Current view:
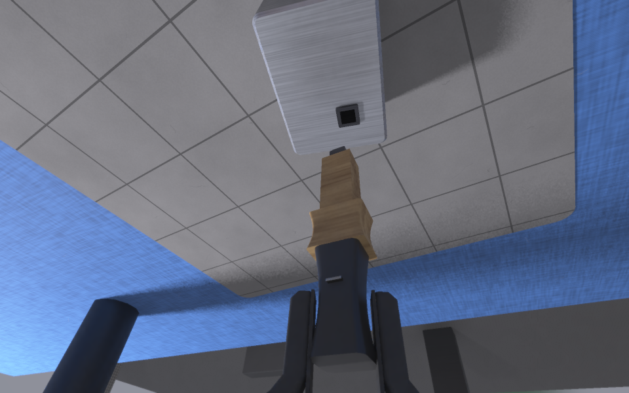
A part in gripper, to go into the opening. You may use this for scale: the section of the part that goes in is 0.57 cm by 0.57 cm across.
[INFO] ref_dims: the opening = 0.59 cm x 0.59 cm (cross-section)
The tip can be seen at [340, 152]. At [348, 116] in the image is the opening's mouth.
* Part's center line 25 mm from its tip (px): [341, 203]
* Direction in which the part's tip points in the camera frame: [0.06, -0.72, 0.69]
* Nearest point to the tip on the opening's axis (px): [349, 149]

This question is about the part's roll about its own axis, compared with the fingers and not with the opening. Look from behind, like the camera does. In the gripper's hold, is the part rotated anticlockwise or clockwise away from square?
It's rotated anticlockwise by 21 degrees.

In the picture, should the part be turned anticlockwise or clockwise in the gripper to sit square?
clockwise

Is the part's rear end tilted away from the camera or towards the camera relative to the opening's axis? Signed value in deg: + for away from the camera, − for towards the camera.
0

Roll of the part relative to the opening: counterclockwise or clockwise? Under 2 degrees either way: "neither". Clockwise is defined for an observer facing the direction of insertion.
Counterclockwise
